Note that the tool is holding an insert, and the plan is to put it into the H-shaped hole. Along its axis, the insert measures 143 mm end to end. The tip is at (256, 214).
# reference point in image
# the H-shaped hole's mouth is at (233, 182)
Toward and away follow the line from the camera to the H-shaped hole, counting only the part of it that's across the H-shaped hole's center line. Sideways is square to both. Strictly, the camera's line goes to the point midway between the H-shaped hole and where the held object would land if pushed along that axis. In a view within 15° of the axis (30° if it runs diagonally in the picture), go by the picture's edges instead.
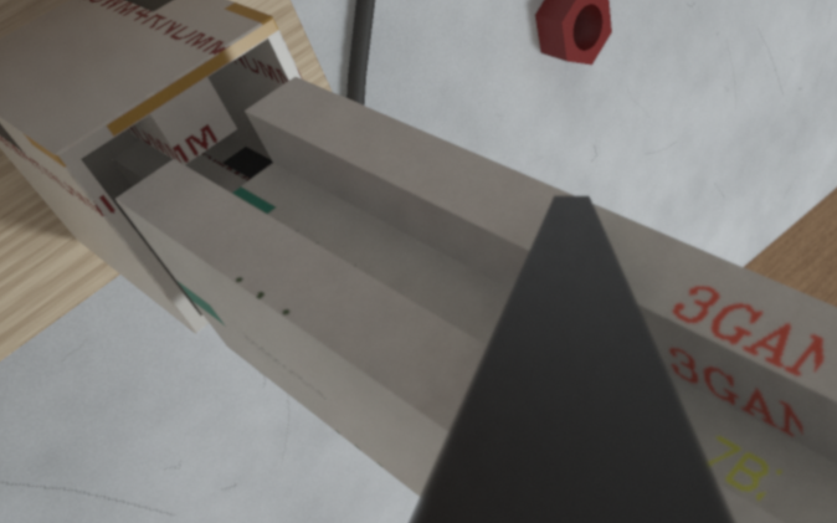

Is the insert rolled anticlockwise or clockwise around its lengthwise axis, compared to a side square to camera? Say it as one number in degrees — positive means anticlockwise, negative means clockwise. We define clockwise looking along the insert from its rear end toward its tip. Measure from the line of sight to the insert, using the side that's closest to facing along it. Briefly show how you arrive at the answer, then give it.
Across its tip, its midline runs from (178, 273) to (328, 161)
Square to the camera, that would run from (205, 295) to (307, 135)
So it's rolled about 24° clockwise
So: -24

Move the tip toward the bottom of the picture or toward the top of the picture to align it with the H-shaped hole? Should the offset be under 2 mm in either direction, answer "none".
Up

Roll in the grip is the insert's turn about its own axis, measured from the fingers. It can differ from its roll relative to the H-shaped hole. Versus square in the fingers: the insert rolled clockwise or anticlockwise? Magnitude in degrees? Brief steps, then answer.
Across its tip, its midline runs from (178, 273) to (328, 161)
Square in the fingers, that would run from (167, 251) to (335, 182)
So it's rolled about 16° anticlockwise
So: Anticlockwise, 16 degrees
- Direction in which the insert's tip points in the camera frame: [-0.74, -0.40, 0.53]
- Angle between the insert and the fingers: 48 degrees
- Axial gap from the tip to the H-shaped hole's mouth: 12.4 mm
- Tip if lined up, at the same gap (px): (266, 202)
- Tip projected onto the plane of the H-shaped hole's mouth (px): (223, 194)
